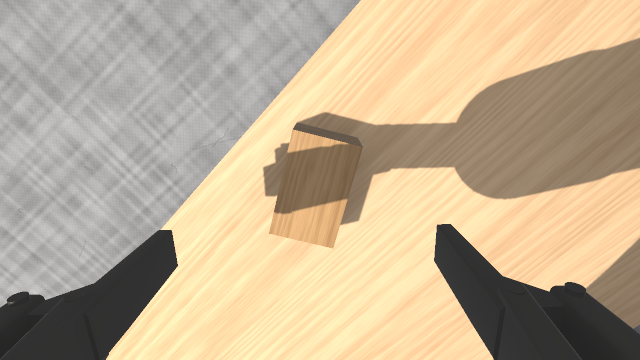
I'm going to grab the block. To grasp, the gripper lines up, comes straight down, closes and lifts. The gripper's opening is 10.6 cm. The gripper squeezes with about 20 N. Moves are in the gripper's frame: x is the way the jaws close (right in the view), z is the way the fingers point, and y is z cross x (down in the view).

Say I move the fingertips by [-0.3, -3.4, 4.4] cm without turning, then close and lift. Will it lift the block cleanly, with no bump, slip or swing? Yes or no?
Yes
